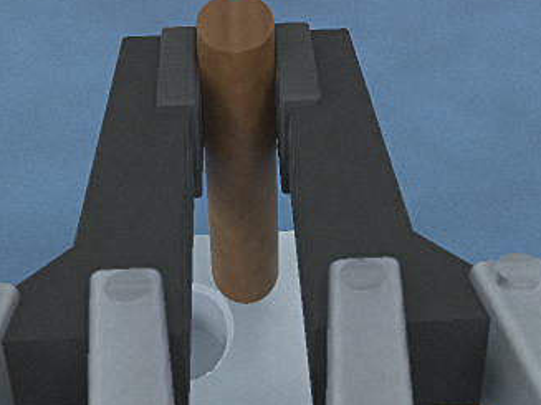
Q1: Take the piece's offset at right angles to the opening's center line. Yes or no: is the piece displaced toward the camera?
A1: No
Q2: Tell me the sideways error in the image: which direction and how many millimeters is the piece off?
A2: Right, 9.7 mm
